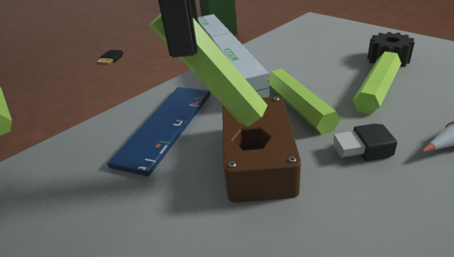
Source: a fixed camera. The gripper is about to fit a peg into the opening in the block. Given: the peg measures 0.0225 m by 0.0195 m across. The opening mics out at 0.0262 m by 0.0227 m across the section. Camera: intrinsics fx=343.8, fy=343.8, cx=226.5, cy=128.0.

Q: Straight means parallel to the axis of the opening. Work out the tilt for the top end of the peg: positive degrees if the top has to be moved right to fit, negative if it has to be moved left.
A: +34°
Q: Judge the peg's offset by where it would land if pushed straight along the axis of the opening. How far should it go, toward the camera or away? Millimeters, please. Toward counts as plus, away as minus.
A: +3 mm
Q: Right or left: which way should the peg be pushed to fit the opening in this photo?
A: It should be pushed to the left.
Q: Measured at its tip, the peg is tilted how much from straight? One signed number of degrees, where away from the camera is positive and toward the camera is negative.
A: -4°
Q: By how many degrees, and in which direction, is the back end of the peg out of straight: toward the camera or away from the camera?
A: 4°, away from the camera
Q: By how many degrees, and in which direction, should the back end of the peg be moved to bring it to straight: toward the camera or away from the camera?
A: 4°, toward the camera
